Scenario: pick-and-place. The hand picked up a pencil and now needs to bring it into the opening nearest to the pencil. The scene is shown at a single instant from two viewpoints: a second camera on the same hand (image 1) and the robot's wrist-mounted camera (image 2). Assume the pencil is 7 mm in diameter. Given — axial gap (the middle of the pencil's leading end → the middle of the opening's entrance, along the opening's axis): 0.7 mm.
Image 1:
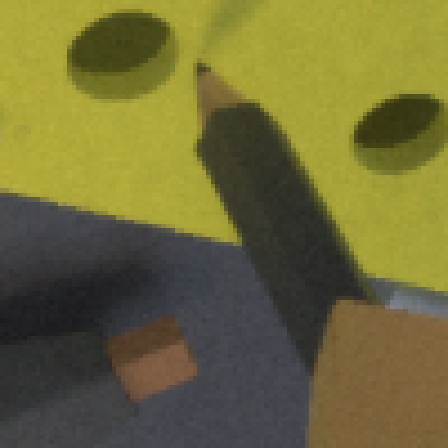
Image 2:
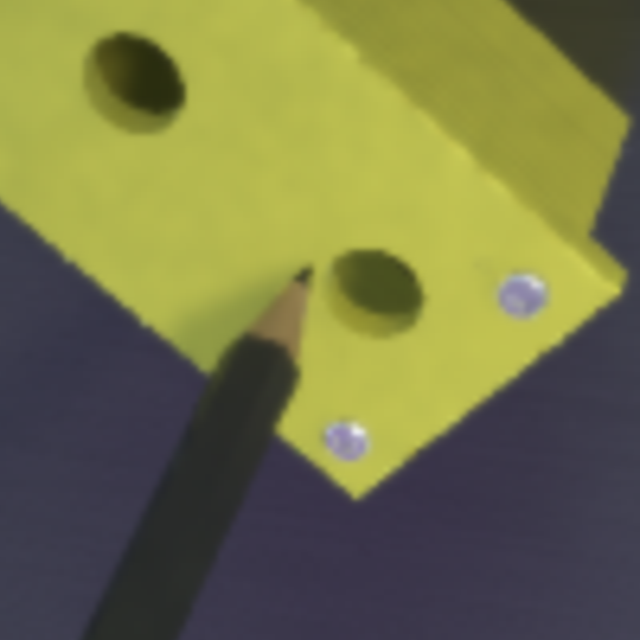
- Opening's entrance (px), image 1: (123, 57)
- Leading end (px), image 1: (198, 65)
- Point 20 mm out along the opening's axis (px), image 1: (184, 232)
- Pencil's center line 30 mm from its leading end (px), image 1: (311, 274)
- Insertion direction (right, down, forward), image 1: [-0.33, -0.74, 0.59]
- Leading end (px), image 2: (309, 267)
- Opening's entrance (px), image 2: (372, 294)
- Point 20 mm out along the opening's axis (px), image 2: (306, 438)
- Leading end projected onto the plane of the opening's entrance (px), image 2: (311, 262)
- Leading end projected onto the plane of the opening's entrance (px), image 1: (196, 59)
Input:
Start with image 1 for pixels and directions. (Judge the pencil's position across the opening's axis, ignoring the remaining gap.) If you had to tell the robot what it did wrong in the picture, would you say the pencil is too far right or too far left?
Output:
I'd say it's too far right.
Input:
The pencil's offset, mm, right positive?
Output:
5 mm
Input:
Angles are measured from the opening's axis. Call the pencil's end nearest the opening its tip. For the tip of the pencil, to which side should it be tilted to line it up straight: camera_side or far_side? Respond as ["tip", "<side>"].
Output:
["tip", "camera_side"]
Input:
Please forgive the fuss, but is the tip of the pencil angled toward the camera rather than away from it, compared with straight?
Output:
No
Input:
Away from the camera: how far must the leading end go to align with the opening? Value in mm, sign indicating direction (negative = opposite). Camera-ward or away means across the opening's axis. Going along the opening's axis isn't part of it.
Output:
-3
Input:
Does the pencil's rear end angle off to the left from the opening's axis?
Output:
No
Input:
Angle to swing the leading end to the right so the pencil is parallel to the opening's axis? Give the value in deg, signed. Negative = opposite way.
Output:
4
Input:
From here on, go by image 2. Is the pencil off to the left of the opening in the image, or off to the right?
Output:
It's off to the left.
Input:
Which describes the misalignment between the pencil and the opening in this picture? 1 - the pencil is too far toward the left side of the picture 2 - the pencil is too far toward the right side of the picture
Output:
1
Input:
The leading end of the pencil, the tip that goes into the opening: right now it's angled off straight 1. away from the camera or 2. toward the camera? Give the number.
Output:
2
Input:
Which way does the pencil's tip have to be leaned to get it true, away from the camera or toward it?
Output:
Away
